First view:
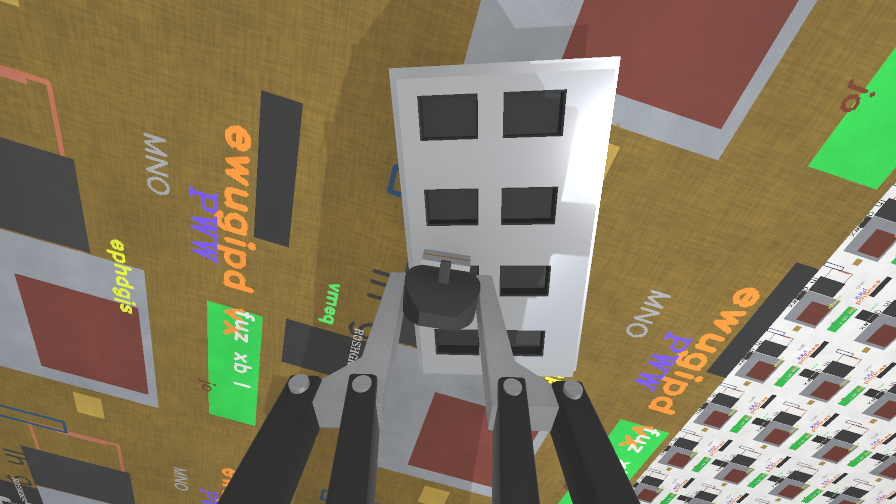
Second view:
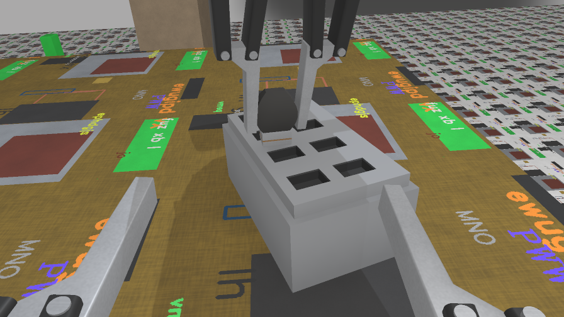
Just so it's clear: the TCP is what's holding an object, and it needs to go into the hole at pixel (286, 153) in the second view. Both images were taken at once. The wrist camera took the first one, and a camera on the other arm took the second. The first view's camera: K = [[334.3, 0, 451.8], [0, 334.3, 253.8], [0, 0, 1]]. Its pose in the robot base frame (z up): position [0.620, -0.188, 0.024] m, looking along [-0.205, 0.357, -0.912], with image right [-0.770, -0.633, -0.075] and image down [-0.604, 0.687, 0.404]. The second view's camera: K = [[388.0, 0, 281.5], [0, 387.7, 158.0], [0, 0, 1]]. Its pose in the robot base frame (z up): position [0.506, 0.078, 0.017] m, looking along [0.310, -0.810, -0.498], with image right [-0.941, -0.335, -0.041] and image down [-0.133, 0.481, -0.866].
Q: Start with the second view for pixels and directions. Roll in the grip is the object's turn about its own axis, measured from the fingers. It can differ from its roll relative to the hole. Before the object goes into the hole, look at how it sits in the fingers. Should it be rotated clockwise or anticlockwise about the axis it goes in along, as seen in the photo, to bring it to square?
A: It should be rotated anticlockwise.

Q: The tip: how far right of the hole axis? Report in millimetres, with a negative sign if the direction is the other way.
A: -6

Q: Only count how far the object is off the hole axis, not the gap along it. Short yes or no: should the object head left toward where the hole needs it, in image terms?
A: No
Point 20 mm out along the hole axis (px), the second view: [284, 125]
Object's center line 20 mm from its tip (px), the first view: [441, 292]
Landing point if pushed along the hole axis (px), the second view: [275, 147]
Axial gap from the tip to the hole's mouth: 5 mm
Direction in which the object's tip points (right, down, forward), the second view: [0.00, 0.84, 0.55]
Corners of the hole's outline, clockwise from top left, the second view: [267, 152], [295, 145], [304, 155], [275, 162]

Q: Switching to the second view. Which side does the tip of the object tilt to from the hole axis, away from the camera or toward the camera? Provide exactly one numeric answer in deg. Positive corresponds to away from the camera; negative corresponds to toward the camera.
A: 3

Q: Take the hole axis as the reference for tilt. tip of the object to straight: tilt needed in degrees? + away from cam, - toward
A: -3°

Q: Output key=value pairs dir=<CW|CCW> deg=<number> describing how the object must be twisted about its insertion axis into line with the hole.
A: dir=CCW deg=11

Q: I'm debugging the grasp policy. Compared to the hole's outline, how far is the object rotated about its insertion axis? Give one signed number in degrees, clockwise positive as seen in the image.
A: 11°
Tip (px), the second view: [275, 141]
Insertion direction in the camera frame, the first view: [0.07, -0.40, 0.91]
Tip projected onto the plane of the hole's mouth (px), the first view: [446, 260]
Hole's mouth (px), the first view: [454, 281]
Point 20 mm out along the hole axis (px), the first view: [451, 306]

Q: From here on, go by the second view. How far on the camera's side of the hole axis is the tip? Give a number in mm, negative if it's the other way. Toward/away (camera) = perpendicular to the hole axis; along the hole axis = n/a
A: -9

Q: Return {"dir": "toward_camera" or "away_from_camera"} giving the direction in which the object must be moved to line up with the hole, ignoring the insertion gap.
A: {"dir": "toward_camera"}
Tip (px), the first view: [445, 265]
